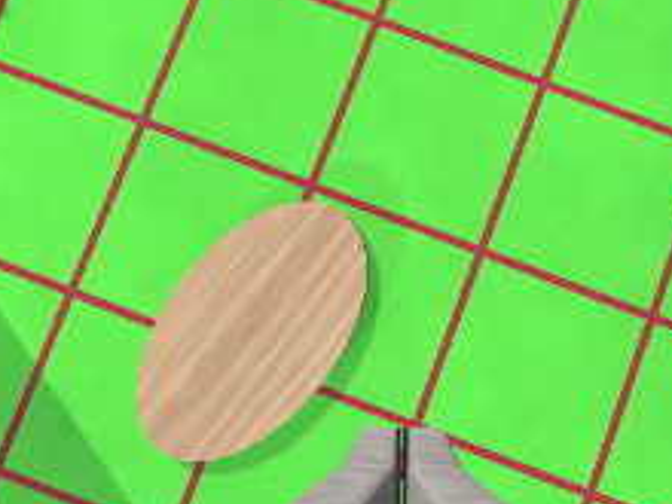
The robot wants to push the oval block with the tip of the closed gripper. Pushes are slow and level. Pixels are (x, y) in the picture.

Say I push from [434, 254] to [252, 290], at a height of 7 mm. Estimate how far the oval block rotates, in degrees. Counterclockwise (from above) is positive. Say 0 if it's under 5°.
14
